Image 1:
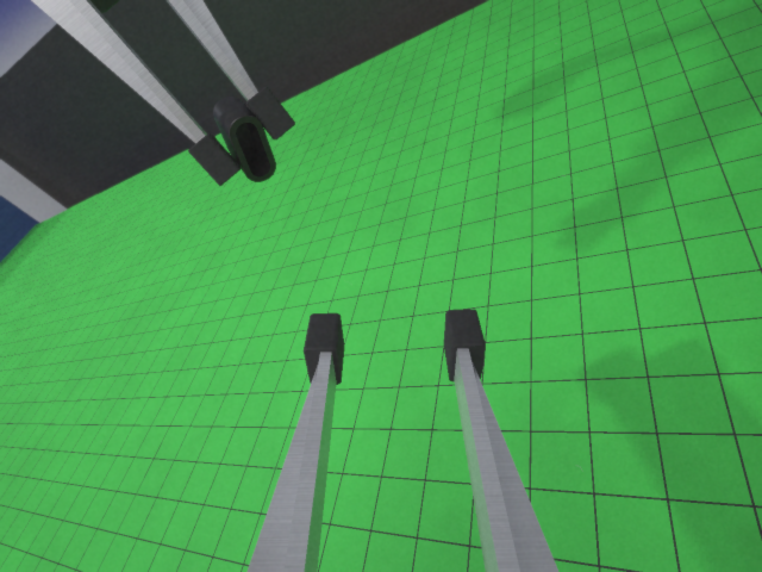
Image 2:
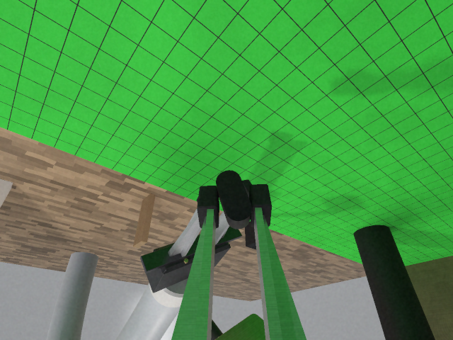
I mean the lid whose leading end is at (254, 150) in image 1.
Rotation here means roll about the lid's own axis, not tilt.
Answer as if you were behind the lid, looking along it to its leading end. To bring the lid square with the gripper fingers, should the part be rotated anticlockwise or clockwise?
Clockwise

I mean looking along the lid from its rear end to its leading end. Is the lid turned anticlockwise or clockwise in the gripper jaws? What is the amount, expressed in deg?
18° anticlockwise

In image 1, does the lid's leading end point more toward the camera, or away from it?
Toward
